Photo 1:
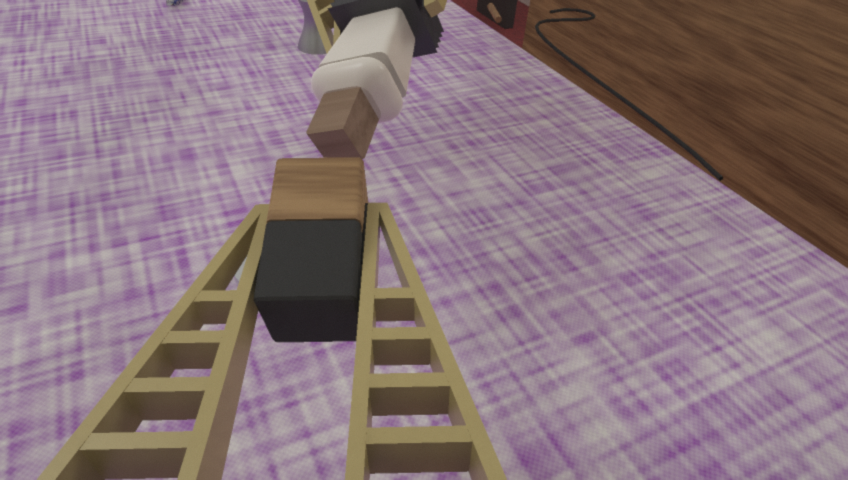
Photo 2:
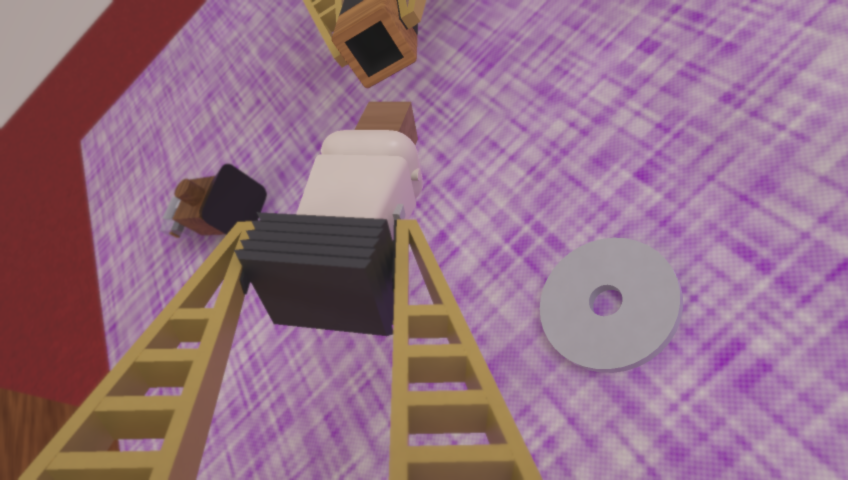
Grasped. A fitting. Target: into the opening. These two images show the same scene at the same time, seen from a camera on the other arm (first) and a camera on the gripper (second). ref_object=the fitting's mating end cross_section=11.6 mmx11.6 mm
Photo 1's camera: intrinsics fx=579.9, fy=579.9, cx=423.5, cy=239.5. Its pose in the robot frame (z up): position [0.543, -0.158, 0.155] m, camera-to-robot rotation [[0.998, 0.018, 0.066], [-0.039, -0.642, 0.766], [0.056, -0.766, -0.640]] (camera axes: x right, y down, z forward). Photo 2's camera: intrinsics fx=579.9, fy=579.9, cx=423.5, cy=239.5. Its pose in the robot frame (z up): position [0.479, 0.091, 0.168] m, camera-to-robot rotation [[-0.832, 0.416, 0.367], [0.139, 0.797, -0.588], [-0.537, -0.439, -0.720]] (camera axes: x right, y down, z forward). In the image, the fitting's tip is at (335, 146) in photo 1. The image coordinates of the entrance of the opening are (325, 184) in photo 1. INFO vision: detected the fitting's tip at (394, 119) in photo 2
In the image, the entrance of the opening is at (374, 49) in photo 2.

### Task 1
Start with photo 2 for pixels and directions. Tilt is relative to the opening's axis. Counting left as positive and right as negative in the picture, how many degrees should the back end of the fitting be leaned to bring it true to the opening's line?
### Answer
-11°

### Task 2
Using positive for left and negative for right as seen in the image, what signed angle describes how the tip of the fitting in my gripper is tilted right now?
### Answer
-11°

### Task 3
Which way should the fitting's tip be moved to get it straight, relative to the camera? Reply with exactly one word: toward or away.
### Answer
away

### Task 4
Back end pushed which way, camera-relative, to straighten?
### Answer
Toward the camera.

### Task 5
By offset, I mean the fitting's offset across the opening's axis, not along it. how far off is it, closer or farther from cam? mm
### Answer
farther, 8.4 mm

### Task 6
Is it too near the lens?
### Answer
No

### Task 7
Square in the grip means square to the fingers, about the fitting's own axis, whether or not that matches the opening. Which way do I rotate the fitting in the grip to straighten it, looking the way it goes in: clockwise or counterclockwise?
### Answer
clockwise

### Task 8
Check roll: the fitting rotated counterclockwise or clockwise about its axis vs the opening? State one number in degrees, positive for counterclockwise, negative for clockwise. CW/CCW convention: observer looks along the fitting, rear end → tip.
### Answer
-23

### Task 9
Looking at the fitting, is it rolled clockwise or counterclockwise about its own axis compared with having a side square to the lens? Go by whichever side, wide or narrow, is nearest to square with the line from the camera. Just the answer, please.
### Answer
Counterclockwise

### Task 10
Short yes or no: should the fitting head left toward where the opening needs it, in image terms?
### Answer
Yes

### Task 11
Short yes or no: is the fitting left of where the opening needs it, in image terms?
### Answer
No
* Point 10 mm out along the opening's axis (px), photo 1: (328, 151)
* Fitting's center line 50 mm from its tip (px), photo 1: (383, 29)
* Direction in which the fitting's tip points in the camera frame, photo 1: [-0.22, 0.81, -0.55]
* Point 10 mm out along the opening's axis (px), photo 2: (371, 64)
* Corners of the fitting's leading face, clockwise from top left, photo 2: (370, 101), (410, 101), (417, 136), (378, 136)
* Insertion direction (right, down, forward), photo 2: [0.01, -0.65, 0.76]
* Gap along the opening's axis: 22.7 mm
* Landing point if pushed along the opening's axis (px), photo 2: (397, 81)
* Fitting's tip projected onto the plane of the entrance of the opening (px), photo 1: (328, 216)
